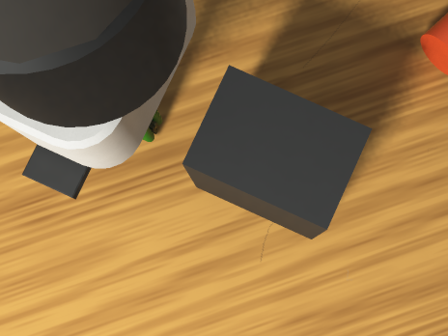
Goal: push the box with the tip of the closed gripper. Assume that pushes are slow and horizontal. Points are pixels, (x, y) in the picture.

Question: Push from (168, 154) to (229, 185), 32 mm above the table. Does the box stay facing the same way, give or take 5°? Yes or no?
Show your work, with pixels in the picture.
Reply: In the picture, it goes mostly right.
The center of mass is at (274, 161).
The push's line passes below the center of mass.
Pushing right, below the center of mass, turns it counterclockwise.
Answer: No
